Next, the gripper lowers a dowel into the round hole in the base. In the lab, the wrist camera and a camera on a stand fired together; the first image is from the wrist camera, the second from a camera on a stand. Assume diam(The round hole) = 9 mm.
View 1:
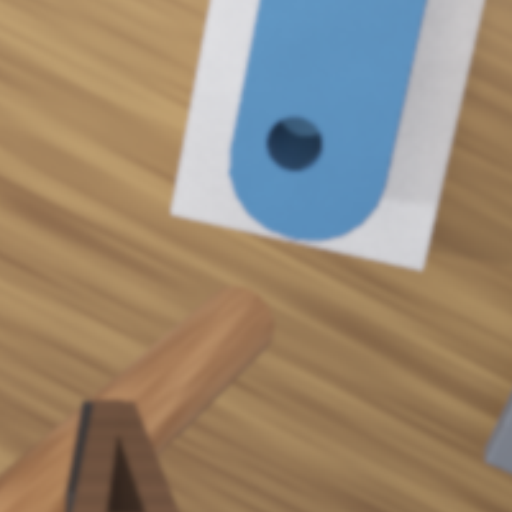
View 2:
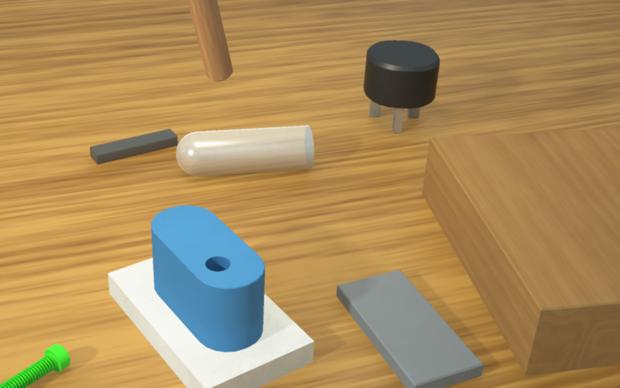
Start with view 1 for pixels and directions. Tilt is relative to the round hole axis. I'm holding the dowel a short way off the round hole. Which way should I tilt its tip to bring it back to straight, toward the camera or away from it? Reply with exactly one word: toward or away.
away
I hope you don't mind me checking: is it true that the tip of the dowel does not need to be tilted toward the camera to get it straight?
Yes
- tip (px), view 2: [220, 75]
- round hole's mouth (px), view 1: [294, 144]
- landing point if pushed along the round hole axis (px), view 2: [220, 264]
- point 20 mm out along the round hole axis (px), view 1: [282, 179]
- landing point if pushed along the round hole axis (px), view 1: [298, 148]
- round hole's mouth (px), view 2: [217, 263]
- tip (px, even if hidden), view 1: [243, 317]
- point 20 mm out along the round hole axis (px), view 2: [217, 217]
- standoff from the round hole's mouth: 73 mm
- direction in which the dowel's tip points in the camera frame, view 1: [0.41, -0.20, 0.89]
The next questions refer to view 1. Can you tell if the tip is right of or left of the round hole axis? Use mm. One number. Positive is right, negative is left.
+1
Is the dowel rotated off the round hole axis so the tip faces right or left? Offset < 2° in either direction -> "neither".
right
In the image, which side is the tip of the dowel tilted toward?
Right
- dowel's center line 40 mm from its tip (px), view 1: [73, 474]
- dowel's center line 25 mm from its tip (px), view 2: [203, 6]
